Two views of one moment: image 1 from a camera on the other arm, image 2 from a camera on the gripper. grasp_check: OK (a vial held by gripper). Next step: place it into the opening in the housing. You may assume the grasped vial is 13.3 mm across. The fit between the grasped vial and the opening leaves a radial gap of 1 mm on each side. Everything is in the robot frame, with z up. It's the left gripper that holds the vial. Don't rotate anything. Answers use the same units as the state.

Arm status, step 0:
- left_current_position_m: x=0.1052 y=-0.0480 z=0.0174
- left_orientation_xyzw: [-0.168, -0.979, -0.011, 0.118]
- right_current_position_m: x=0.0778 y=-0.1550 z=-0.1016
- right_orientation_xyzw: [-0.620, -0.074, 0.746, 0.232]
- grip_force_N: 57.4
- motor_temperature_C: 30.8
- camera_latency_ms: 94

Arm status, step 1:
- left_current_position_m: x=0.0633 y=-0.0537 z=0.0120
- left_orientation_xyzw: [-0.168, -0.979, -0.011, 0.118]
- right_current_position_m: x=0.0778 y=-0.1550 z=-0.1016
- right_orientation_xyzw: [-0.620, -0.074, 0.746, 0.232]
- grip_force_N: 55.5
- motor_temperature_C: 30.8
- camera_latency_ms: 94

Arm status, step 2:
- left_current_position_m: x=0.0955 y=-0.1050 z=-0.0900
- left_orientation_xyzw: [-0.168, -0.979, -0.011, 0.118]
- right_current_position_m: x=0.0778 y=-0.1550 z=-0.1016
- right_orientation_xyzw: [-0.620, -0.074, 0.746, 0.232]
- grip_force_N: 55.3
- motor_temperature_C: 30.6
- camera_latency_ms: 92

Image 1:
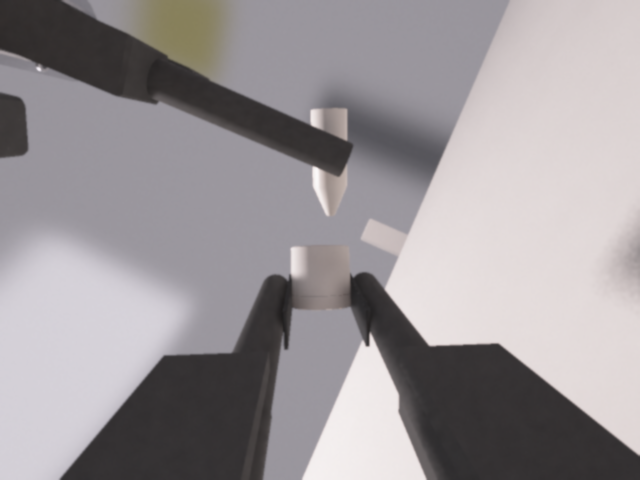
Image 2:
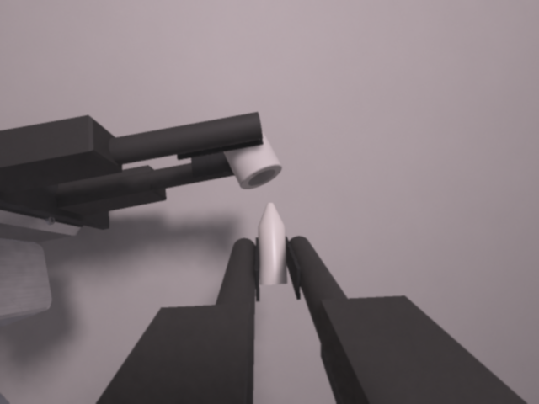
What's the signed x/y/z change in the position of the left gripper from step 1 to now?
x=0.0322 y=-0.0513 z=-0.1020
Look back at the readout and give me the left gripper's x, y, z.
x=0.0955 y=-0.1050 z=-0.0900
